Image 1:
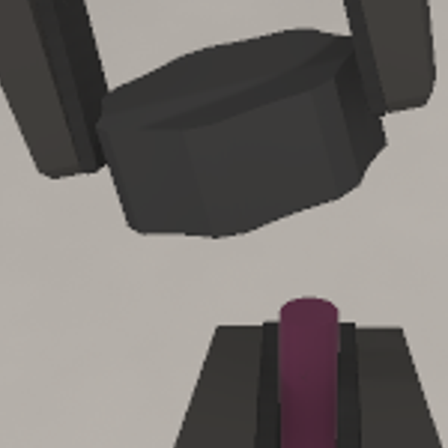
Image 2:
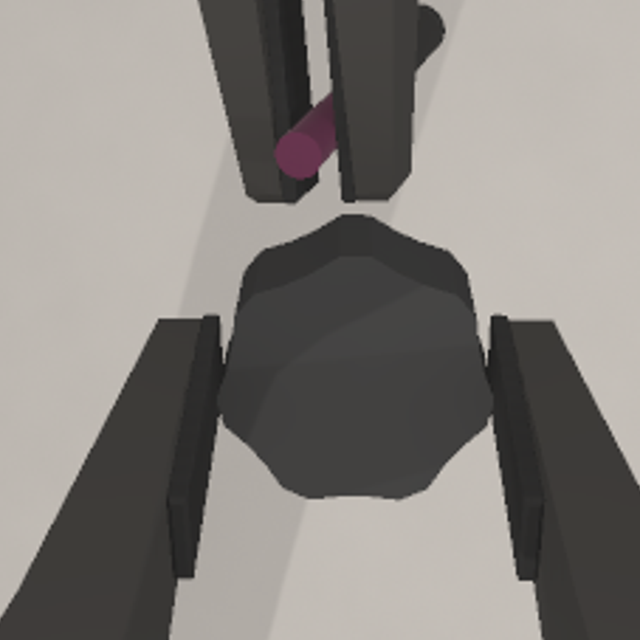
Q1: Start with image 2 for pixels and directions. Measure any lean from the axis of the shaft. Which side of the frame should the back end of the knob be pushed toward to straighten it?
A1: Left

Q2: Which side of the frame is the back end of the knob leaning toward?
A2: Right

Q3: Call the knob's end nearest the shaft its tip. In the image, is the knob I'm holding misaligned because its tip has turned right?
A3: No

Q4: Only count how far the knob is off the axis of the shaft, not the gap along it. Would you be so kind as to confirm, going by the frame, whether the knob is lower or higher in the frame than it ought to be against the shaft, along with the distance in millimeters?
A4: Lower, 21.6 mm

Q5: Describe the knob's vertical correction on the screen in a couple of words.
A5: Move it up

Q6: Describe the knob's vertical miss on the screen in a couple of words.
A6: Too far down

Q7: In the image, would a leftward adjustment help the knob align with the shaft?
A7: Yes

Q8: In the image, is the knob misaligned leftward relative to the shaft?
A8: No
